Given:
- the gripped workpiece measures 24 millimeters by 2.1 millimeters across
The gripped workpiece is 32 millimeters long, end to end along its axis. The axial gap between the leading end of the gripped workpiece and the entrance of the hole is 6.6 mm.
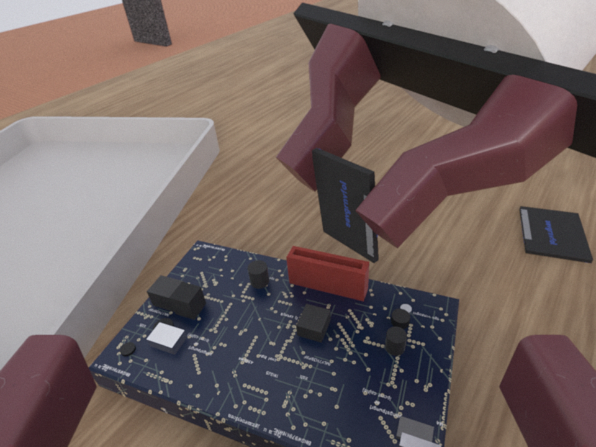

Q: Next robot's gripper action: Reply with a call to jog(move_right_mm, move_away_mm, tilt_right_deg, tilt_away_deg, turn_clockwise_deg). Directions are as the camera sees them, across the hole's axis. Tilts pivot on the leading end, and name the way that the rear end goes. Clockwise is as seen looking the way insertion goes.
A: jog(-7.5, 0.7, 5, -2, -30)
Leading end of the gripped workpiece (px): (349,245)
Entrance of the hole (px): (327,258)
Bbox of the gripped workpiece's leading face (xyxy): [323, 229, 378, 264]
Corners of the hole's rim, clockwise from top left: (295,248), (363,263), (361,268), (292,253)
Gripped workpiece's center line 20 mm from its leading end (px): (344,195)
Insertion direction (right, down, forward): [0.07, 0.78, 0.62]
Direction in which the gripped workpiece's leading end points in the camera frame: [0.15, 0.79, 0.59]
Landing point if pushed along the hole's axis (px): (349,259)
